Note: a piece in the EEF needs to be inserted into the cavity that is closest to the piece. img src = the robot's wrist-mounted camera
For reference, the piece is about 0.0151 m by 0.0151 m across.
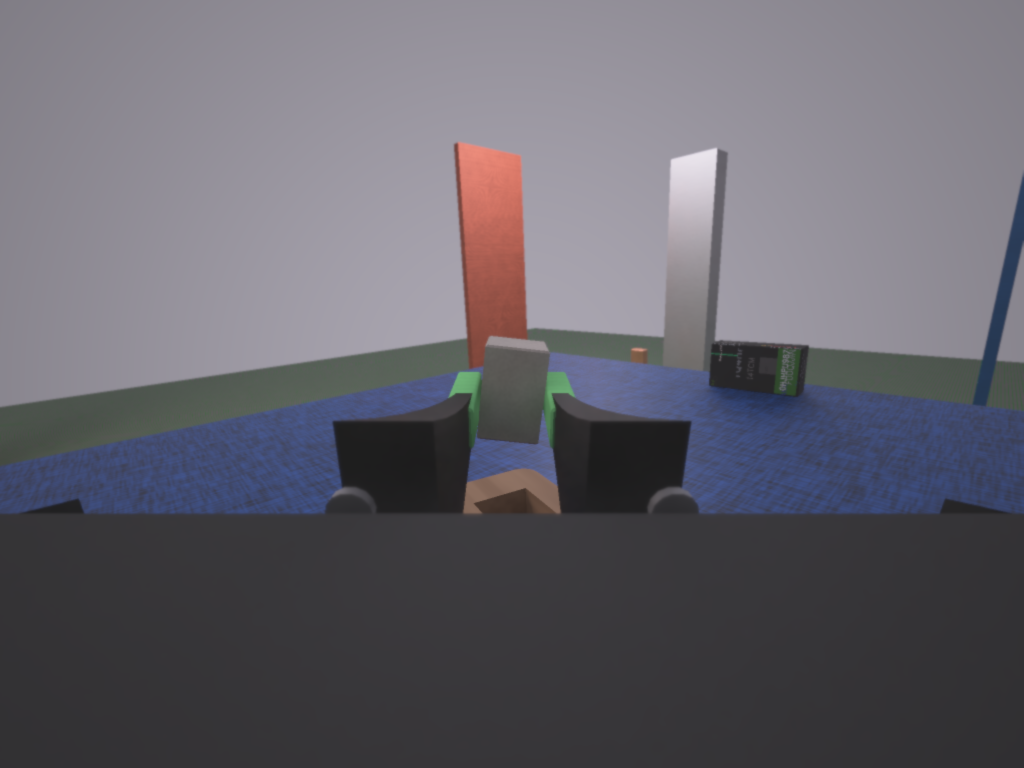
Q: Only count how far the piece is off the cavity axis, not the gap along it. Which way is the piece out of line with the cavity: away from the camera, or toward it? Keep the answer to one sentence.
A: It is out of line toward the camera.
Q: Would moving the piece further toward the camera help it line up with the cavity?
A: No
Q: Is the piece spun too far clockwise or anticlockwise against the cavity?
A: clockwise
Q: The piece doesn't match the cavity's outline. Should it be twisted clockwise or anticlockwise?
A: anticlockwise
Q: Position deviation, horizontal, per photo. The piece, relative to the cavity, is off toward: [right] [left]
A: Left
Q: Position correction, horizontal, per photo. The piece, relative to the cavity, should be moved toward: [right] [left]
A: Right
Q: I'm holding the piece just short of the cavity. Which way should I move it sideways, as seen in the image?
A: Right.
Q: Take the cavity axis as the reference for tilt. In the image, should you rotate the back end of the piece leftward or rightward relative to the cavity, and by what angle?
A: Leftward, 9°
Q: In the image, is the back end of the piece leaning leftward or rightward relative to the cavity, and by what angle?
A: Rightward, 9°
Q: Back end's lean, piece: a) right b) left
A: a
